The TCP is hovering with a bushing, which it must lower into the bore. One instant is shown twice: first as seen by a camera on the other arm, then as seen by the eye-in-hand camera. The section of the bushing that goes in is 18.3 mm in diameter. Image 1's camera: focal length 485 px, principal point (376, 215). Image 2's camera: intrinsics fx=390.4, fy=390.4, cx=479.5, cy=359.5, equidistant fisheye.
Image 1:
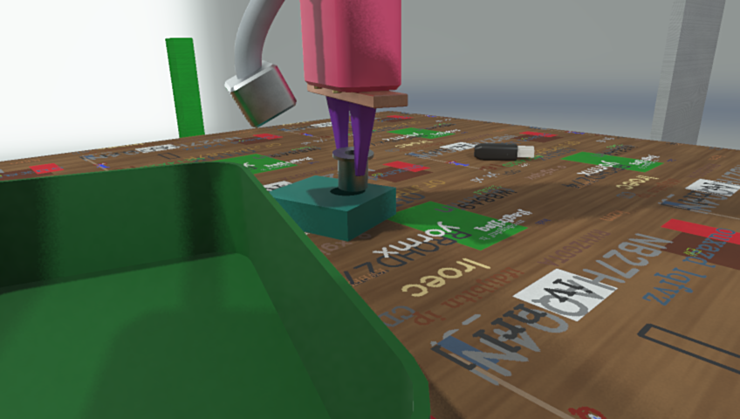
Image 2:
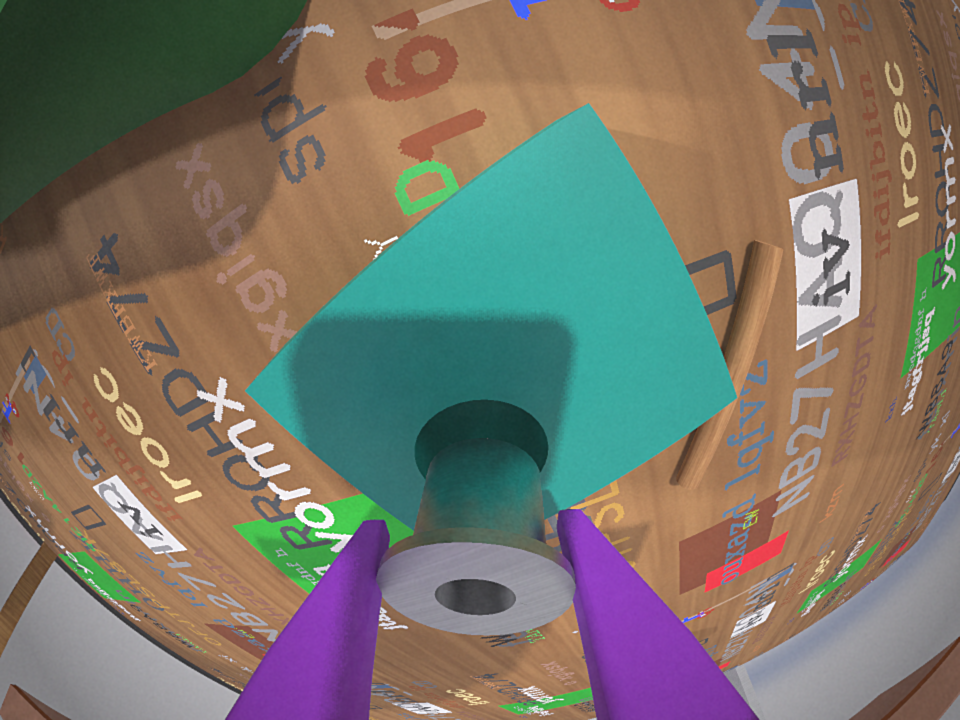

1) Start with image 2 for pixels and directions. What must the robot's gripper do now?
Swing the bushing's back end 6 degrees to the right, pivoting on its leading end. Shift the bushing 3.5 mm nearer to the camera. Then guide it straight in.
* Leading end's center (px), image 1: (353, 186)
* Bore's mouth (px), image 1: (347, 190)
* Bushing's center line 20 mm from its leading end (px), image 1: (353, 154)
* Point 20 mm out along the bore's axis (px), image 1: (346, 158)
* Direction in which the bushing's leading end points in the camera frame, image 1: [-0.02, 0.91, 0.41]
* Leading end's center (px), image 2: (483, 481)
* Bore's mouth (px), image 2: (481, 455)
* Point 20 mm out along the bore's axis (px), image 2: (489, 559)
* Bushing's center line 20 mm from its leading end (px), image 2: (475, 589)
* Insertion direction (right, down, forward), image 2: [-0.04, -0.45, 0.89]
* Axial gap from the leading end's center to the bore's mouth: 2.4 mm
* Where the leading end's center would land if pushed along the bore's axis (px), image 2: (483, 471)
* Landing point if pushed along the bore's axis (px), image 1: (353, 190)

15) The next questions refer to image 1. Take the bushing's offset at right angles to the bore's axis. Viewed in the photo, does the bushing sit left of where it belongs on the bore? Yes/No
No

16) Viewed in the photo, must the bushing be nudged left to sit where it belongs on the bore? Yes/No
Yes
